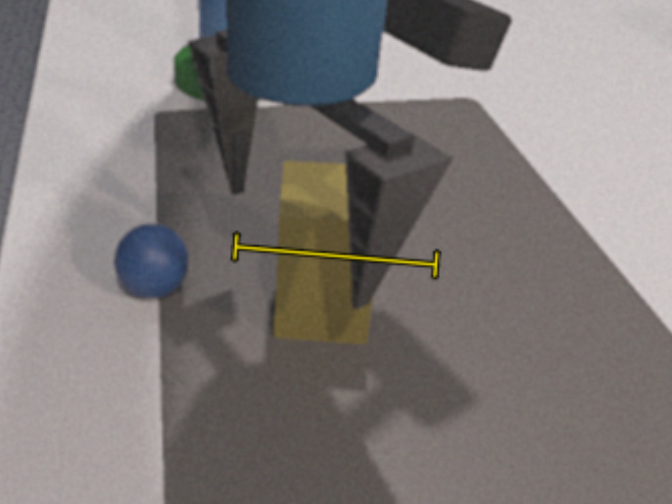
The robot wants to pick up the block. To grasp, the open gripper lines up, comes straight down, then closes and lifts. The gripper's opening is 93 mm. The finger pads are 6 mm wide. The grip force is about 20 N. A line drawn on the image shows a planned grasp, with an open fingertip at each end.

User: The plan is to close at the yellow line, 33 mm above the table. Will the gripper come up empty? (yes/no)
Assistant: no
